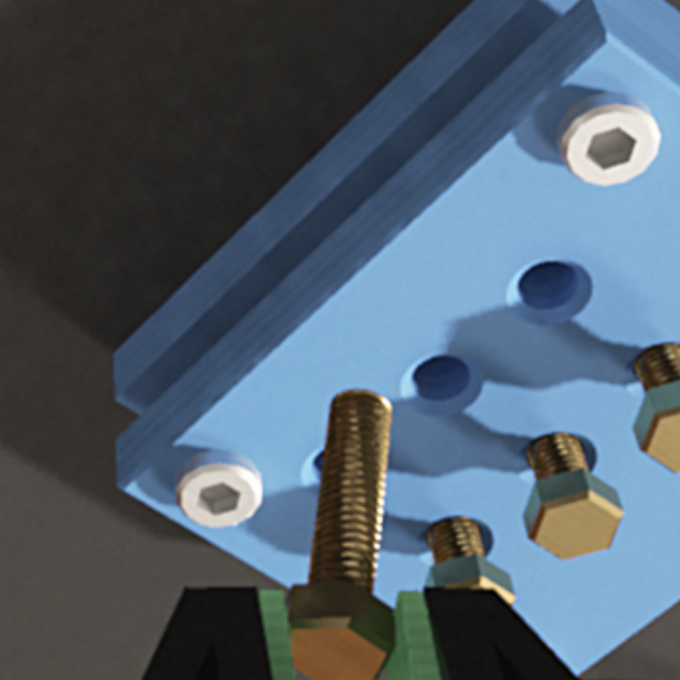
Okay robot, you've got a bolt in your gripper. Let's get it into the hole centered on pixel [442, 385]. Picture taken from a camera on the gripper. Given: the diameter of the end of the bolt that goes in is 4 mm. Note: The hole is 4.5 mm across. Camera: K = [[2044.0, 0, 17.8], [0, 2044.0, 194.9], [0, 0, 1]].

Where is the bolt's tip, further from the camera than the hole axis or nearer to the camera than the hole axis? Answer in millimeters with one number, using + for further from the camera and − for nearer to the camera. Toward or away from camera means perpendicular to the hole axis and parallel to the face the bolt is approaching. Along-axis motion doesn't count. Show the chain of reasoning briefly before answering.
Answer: Tip at (360, 406), hole at (442, 385)
Gap along the axis ≈ 19.0 mm
Pushed straight in, it lands at (329, 231)
Its miss has a component of 171.8 px nearer to the camera
Scale that way ≈ 10.83 px/mm
Offset = 171.8 / 10.83 = 15.9 mm
So: -15.9

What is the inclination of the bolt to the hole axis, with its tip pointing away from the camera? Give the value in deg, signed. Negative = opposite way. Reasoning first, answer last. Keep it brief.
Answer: Tip at (360, 406)
10 mm back along its center line: (346, 536)
If it were straight, that would be at (380, 517)
The difference has a component of 17.3 px further from the camera
At about 12.31 px/mm, that's 17.3 / 12.31 = 1.4 mm
Its back end leans asin(1.4 / 10) = 8° that way, so its tip points nearer to the camera
So: -8

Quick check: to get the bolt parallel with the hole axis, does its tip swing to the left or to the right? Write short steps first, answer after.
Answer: Tip at (360, 406)
10 mm back along its center line: (346, 536)
If it were straight, that would be at (380, 517)
The difference has a component of 38.0 px to the left
At about 17.0 px/mm, that's 38.0 / 17.0 = 2.2 mm
Its back end leans asin(2.2 / 10) = 13° that way, so its tip points to the right
So: Left

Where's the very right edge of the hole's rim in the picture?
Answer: (472, 379)

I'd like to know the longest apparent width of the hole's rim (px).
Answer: 61 px

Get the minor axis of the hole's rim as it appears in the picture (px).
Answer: 45 px

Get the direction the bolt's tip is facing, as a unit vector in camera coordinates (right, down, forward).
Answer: [0.20, -0.70, 0.68]

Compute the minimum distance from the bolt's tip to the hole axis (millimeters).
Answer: 16.8 mm
